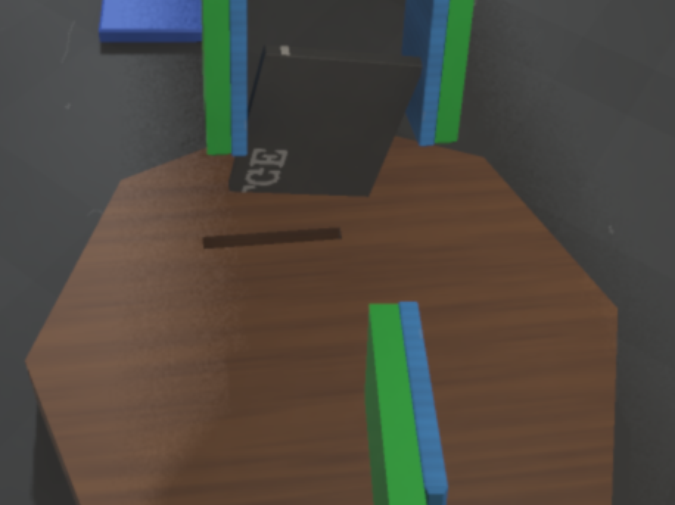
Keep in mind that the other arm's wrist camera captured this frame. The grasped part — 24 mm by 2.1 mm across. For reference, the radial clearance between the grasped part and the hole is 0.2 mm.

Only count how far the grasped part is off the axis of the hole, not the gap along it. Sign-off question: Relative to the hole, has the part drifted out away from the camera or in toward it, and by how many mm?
Out away from the camera, 0.9 mm

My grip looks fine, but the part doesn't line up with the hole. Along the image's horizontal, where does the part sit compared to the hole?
To the right of it.

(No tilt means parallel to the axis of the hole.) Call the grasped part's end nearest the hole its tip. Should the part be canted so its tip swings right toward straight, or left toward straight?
Right
